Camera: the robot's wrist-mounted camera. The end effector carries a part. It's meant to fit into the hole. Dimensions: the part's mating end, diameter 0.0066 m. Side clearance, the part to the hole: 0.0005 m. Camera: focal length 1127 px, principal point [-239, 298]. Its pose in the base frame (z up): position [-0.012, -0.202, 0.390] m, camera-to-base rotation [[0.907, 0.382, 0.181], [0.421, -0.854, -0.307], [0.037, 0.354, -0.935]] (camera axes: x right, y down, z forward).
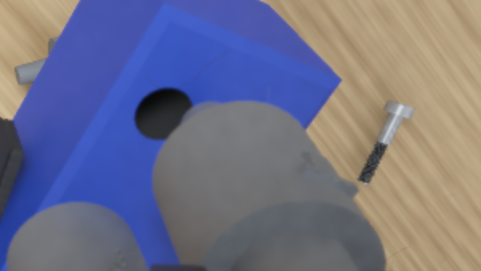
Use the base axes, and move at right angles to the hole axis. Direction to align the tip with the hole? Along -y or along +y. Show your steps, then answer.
Move right ≈ -4.7 mm, along [0.91, 0.41, 0.10]
Move toward the bottom of the picture ≈ 0.0 mm, along [0.42, -0.88, -0.21]
y: -4.7 × 0.41 + 0.0 × -0.88 = -1.9 mm
Answer: -y

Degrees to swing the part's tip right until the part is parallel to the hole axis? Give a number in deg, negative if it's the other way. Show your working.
Tip at [206, 124]
30 mm back along its center line: [267, 240]
If it were straight, that would be at [282, 240]
The difference has a component of 14.1 px left
At about 9.59 px/mm, that's 14.1 / 9.59 = 1.5 mm
Its tail end leans asin(1.5 / 30) = 3° that way, so its tip points right
Answer: -3

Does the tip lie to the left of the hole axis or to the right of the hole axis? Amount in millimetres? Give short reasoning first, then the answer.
Tip at [206, 124], hole at [163, 114]
Gap along the axis ≈ 3.0 mm
Pushed straight in, it lands at [199, 115]
Its miss has a component of 36.3 px right
Scale that way ≈ 7.76 px/mm
Offset = 36.3 / 7.76 = 4.7 mm
Answer: 4.7 mm right

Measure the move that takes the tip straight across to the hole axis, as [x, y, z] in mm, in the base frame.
[-4.2, -1.9, -0.5]

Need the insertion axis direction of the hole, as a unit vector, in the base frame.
[0.00, 0.23, -0.97]

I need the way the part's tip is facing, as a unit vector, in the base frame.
[0.04, 0.25, -0.97]

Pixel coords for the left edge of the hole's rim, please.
[134, 113]

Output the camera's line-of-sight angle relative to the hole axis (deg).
28

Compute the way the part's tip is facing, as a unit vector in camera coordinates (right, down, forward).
[0.11, -0.54, 0.83]
